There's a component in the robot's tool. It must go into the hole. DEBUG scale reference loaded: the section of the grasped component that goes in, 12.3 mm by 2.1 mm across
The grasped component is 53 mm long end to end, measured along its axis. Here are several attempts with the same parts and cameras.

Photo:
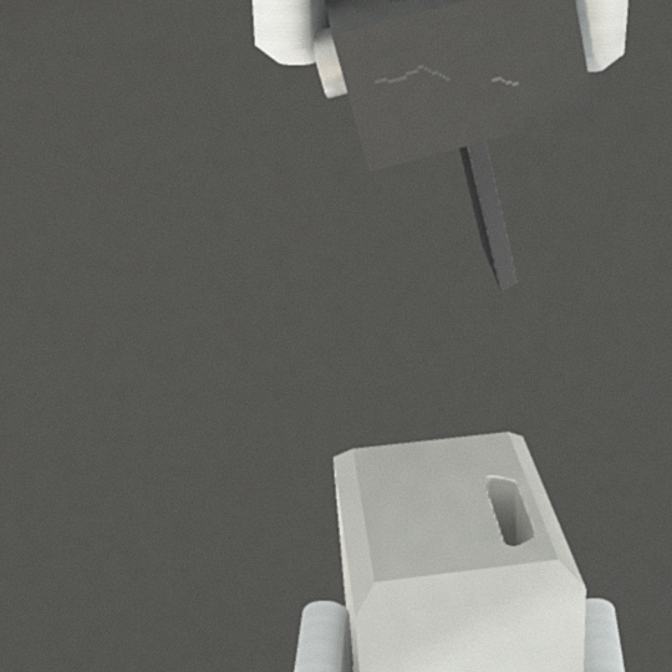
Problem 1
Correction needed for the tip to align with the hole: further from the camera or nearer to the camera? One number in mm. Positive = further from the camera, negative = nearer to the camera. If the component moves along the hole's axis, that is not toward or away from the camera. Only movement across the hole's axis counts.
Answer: -4.7

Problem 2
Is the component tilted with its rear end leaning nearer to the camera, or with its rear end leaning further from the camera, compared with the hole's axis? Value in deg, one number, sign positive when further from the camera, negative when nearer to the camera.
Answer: -2

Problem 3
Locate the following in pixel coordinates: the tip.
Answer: (500, 267)

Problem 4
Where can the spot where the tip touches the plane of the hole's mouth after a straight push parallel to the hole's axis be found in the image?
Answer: (502, 485)

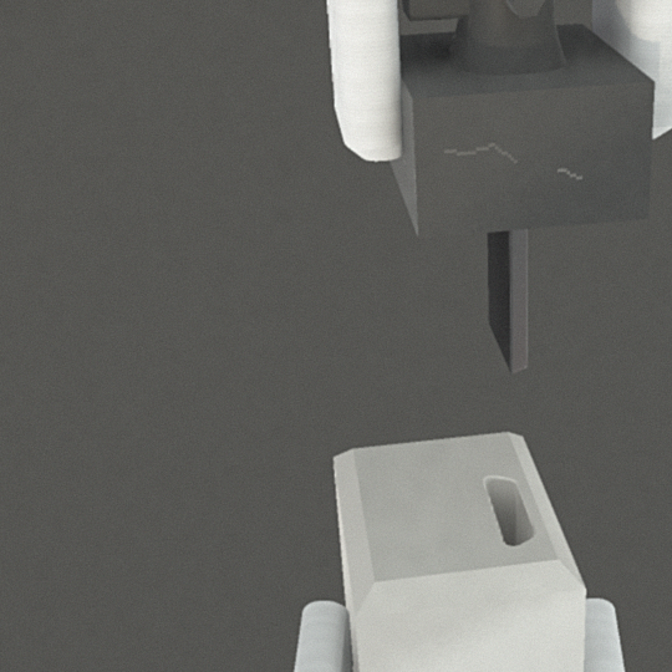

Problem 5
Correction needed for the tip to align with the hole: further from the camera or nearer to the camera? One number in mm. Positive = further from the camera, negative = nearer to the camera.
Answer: 0.0

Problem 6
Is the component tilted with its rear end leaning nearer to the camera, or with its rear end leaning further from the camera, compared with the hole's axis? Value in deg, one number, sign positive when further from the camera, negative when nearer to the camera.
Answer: 0

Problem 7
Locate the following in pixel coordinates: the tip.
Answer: (508, 347)

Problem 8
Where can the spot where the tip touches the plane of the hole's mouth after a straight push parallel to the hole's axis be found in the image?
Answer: (509, 508)

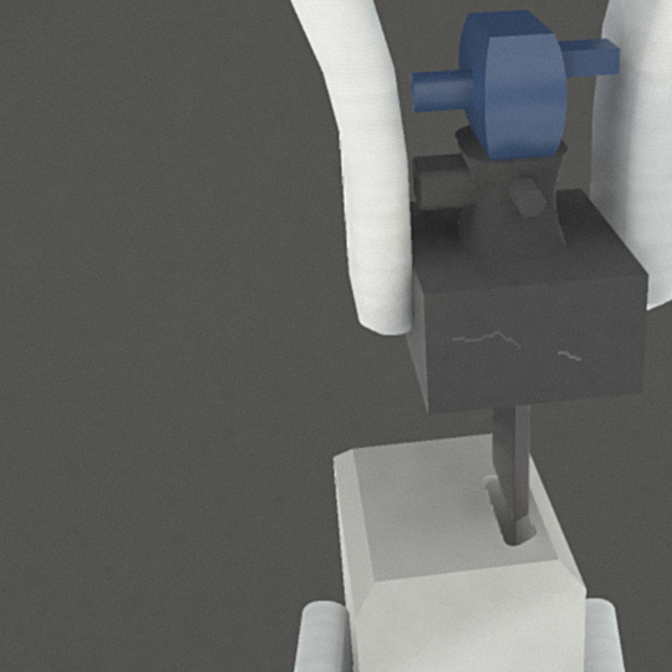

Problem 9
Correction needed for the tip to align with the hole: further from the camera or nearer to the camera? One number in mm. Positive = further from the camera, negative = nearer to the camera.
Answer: 0.3

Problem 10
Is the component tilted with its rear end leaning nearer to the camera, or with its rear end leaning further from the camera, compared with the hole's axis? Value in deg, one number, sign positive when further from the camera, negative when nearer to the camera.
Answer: 0

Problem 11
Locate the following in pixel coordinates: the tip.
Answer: (511, 491)

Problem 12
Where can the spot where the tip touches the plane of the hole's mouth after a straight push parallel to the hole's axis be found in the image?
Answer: (511, 509)

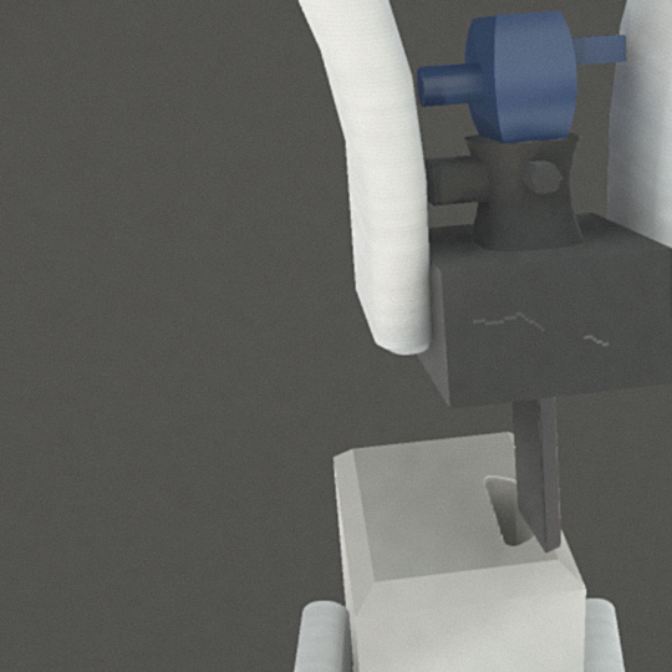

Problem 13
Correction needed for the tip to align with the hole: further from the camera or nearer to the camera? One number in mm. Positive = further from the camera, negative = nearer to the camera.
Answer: 10.0

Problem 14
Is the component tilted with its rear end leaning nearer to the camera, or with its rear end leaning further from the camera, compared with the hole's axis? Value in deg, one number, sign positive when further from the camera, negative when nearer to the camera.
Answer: 12

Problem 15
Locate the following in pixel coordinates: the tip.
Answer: (540, 529)

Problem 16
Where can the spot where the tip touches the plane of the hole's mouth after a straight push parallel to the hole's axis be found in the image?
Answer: (539, 561)

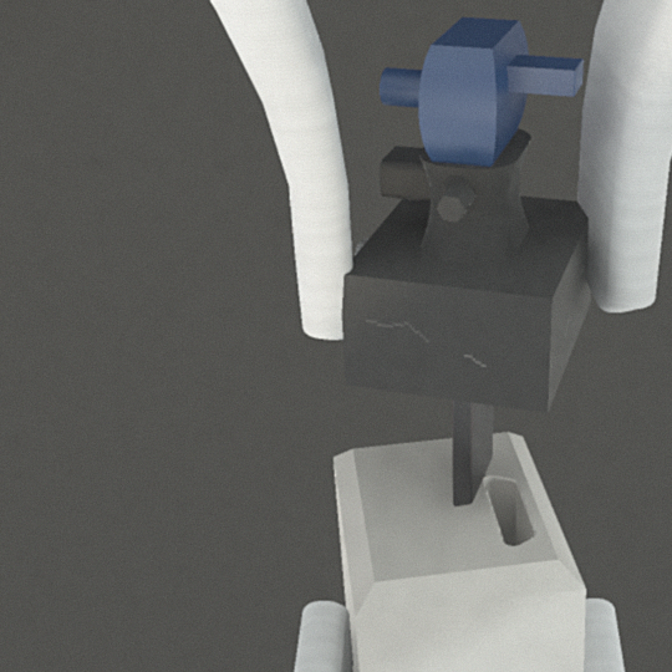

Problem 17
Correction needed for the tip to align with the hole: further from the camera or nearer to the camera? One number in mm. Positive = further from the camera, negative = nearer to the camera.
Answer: -4.4

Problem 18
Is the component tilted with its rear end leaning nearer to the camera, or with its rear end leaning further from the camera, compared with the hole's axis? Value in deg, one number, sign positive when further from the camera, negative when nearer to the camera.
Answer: -2

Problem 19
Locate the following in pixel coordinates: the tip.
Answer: (474, 479)

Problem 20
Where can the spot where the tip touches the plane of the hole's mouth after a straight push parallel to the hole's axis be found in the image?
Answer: (474, 487)

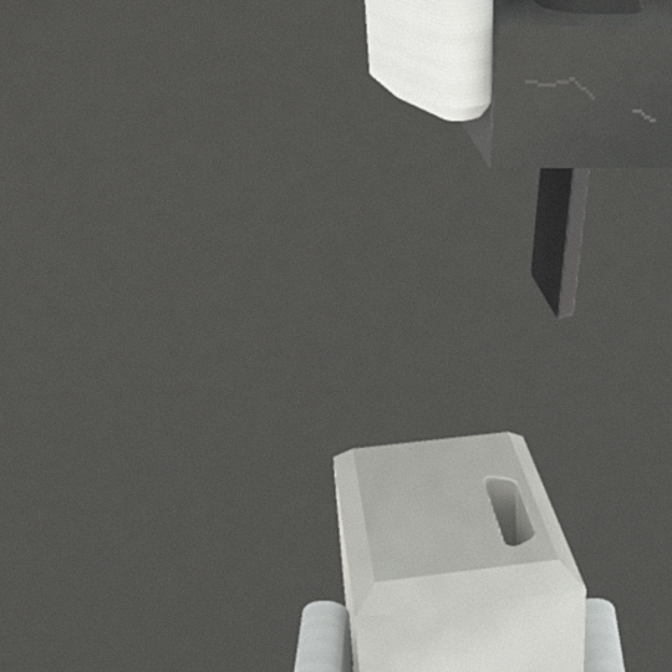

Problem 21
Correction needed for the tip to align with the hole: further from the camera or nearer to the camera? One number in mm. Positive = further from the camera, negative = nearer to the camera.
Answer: -3.3

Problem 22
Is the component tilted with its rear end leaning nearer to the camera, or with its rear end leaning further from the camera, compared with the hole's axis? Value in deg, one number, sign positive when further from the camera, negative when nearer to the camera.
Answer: 1

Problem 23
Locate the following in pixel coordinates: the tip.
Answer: (552, 296)

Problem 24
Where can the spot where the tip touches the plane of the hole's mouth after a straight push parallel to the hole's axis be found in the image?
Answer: (550, 492)

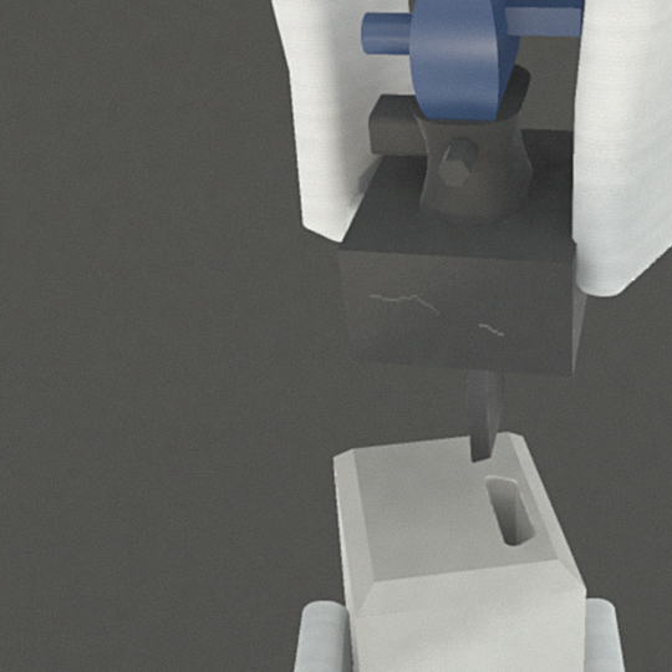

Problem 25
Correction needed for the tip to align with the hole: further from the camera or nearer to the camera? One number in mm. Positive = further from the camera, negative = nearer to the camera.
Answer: -1.8

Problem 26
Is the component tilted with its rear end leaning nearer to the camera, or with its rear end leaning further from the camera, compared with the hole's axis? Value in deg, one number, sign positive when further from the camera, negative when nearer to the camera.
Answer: -10

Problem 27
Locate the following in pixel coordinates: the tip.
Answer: (489, 428)

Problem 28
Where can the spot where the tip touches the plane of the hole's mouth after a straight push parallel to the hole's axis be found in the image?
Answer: (490, 499)

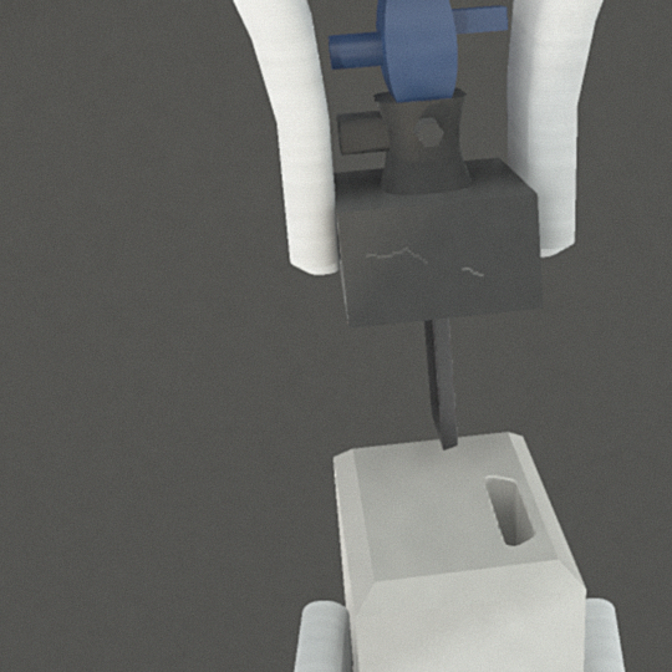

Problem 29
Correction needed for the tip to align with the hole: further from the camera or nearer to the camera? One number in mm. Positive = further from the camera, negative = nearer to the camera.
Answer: -12.8

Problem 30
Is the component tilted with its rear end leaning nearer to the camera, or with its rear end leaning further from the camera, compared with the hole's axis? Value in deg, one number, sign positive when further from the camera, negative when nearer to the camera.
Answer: 8

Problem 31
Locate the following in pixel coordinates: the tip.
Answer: (445, 431)

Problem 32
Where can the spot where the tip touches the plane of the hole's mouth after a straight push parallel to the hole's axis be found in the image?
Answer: (445, 450)
